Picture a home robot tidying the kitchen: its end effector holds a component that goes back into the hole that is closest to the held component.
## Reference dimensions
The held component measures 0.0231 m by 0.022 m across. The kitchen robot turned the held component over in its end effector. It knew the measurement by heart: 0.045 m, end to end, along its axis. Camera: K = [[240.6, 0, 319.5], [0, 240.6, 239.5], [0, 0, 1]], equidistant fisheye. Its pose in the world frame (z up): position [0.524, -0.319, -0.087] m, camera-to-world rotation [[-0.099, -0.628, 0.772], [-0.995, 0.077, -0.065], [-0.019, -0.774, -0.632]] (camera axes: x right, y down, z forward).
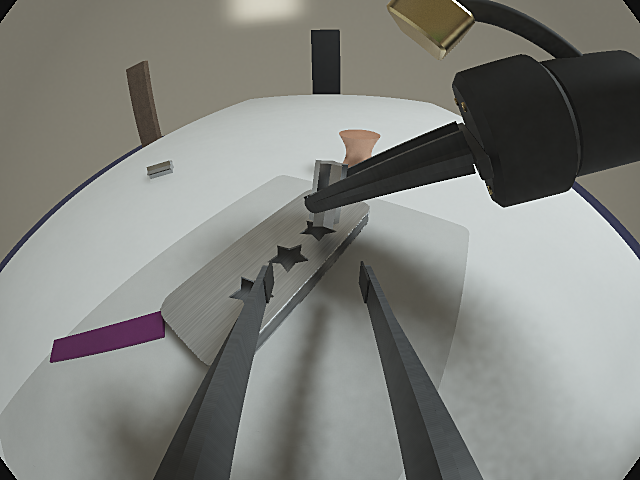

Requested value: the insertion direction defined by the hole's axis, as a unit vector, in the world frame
[0.00, 0.00, -1.00]
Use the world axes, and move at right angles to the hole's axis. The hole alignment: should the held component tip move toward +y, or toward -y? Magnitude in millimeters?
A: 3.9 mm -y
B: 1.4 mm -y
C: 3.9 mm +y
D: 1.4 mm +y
C
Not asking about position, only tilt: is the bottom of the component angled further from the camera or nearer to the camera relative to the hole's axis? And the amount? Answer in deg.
12° nearer
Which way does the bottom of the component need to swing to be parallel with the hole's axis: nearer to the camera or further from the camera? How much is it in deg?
12° further
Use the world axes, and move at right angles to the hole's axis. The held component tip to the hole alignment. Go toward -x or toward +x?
+x
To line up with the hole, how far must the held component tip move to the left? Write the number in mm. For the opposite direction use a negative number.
+4.2
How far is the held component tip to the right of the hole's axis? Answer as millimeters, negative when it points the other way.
+4.2
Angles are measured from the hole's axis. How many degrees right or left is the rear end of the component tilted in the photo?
8° right.
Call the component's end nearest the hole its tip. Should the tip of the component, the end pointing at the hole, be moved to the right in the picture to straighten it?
Yes
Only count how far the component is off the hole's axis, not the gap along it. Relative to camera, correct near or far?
Far
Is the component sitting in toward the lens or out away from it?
in
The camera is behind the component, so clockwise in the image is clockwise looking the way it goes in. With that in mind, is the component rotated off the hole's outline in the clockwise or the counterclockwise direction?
It's rotated off in the counterclockwise direction.
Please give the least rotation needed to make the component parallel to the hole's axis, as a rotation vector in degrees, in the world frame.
[-9, -11, 0]
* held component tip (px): (323, 222)
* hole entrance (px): (318, 229)
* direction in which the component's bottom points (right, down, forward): [-0.12, 0.88, 0.45]
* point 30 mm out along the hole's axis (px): (317, 194)
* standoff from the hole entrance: 7.8 mm
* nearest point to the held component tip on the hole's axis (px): (317, 220)
